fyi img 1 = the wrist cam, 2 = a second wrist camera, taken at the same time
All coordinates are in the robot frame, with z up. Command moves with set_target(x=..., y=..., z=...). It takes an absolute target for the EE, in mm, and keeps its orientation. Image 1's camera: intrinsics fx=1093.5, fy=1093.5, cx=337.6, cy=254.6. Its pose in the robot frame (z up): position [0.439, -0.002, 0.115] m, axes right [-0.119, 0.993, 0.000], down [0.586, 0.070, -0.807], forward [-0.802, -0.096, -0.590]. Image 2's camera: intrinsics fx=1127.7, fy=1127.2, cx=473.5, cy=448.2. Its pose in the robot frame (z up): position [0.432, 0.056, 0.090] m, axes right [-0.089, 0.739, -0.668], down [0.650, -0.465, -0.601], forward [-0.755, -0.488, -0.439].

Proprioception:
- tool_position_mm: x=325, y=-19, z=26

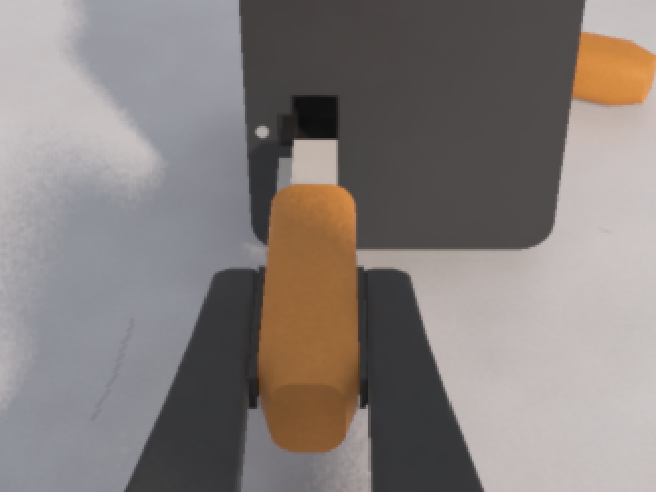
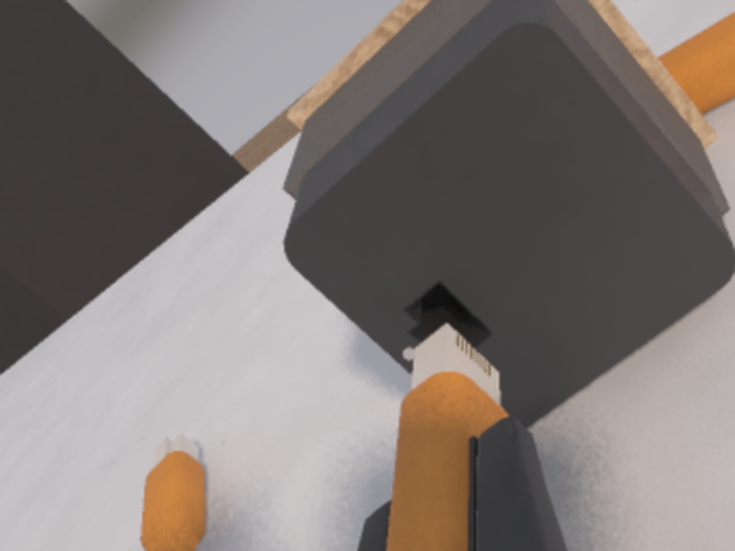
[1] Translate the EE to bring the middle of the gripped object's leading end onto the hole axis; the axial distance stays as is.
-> set_target(x=325, y=-19, z=28)

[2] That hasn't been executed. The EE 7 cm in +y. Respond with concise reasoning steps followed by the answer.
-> Now at x=325, y=-19, z=26
Move by x=0, y=70, z=0
x: 325 + 0 = 325
y: -19 + 70 = 51
z: 26 + 0 = 26
Final answer: set_target(x=325, y=51, z=26)
